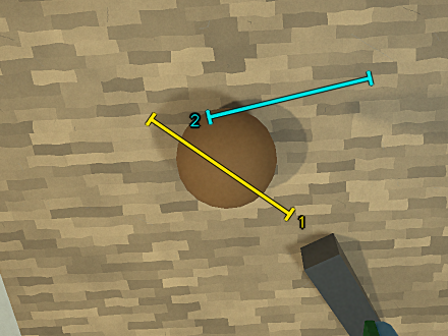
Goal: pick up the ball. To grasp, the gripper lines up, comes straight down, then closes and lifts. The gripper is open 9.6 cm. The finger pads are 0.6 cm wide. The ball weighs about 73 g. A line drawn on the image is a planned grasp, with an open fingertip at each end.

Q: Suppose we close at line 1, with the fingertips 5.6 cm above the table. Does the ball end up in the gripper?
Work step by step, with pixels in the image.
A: Open fingertips: [150, 119] and [289, 214]
Way in: clear.
The fingers overlap it by 0.5 cm from their tips.
They meet a corner or a slope.
That's too steep for friction to hold.
Answer: No
